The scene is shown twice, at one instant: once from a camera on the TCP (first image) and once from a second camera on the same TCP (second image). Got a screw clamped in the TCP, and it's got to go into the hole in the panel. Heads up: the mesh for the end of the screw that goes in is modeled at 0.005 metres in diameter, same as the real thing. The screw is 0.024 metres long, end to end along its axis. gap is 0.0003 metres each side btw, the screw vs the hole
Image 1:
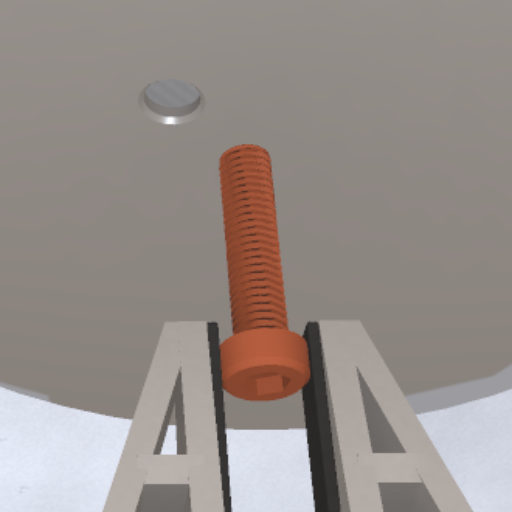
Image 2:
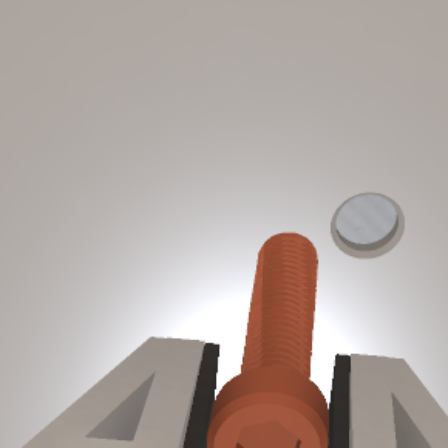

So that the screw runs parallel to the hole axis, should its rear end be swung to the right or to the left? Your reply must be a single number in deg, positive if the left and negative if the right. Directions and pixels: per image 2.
-6
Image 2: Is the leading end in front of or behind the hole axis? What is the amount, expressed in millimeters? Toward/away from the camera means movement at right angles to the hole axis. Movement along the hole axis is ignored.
2.0 mm in front
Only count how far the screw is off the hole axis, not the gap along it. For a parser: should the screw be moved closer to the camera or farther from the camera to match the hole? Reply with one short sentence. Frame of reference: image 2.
It should be moved farther from the camera.
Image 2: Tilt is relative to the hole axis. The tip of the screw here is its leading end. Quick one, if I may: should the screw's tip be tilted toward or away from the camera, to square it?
Toward
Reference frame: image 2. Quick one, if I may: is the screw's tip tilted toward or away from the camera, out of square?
Away
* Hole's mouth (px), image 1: (171, 102)
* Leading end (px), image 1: (244, 159)
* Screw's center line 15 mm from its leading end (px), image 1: (256, 293)
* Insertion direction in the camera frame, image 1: [0.11, -0.86, 0.50]
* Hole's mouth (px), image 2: (367, 226)
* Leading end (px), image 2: (288, 257)
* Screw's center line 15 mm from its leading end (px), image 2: (276, 364)
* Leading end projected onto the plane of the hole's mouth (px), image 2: (284, 220)
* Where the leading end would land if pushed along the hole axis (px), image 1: (246, 109)
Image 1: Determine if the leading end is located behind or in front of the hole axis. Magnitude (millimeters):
0.5 mm behind
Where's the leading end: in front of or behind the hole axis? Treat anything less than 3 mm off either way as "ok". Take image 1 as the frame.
ok
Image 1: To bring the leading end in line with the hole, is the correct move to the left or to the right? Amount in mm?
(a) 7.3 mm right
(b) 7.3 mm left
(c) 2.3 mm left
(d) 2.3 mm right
b
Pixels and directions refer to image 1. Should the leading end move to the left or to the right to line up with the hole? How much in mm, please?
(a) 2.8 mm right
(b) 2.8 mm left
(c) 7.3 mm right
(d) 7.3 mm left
d
